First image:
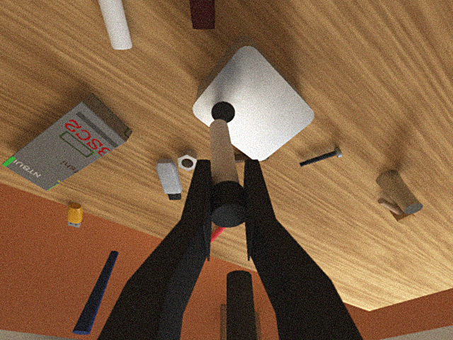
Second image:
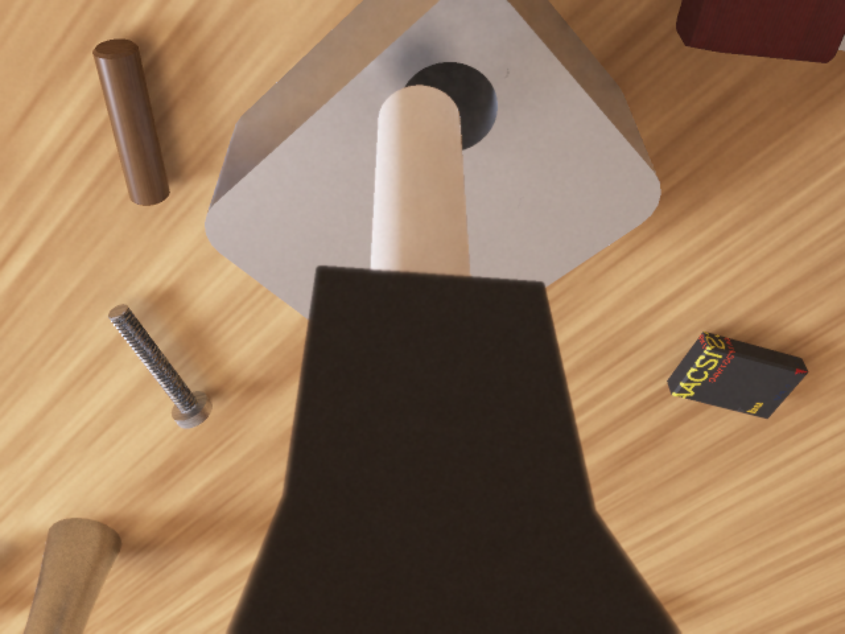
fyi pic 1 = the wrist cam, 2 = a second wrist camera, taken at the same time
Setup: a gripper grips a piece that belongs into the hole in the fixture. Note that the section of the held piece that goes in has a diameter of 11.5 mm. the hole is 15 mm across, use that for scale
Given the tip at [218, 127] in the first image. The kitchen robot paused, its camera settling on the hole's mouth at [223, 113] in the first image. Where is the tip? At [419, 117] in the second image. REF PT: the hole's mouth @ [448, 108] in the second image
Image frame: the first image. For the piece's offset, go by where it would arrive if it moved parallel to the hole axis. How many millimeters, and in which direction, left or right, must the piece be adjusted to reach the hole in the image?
2 mm, right

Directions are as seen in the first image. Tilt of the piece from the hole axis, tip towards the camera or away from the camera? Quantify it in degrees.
Away, 1°

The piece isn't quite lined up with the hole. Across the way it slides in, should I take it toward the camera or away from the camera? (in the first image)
toward

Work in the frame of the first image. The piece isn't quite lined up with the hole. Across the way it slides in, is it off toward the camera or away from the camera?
away

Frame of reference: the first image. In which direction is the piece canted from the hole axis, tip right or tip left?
Left

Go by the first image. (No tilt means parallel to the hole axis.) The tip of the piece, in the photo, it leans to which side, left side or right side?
left
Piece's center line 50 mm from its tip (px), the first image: [226, 186]
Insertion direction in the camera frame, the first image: [-0.01, -0.65, 0.76]
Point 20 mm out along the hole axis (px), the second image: [453, 178]
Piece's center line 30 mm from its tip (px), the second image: [420, 258]
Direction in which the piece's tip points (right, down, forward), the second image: [-0.01, -0.71, 0.70]
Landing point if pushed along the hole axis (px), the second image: [418, 89]
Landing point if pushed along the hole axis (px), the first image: [219, 120]

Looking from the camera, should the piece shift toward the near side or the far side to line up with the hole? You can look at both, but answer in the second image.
Far side

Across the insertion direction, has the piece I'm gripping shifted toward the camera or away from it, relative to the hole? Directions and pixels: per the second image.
It has shifted toward the camera.

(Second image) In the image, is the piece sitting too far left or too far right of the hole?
Left
